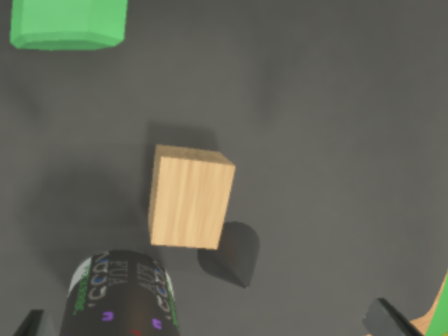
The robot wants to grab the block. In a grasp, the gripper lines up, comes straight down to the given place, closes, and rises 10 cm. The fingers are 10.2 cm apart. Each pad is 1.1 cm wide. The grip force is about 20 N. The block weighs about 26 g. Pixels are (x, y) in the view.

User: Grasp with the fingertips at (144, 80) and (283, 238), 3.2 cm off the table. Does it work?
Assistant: No.
